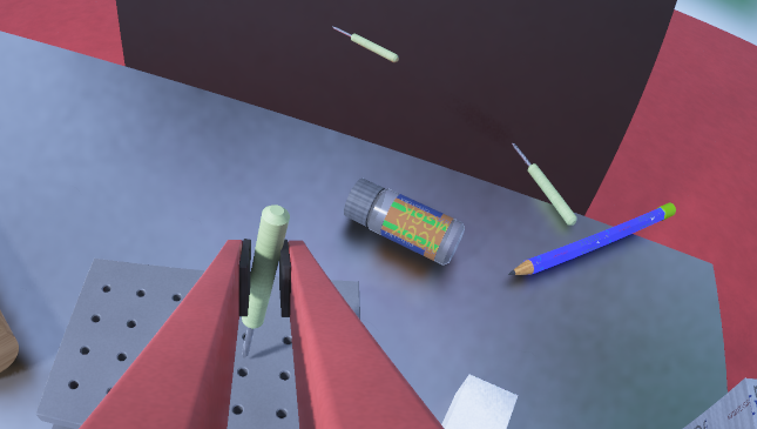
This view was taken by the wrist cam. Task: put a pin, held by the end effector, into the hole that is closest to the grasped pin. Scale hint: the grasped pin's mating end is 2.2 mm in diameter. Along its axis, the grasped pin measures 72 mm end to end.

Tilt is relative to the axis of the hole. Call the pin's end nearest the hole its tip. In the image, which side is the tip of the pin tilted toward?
Left

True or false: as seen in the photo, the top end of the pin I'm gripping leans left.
False

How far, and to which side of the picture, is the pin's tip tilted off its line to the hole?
7.5° to the left

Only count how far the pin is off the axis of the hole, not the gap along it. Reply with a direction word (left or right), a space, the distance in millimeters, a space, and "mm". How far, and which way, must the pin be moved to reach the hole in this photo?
left 1 mm

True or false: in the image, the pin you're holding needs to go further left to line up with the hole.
True

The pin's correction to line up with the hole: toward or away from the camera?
Toward

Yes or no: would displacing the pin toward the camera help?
Yes
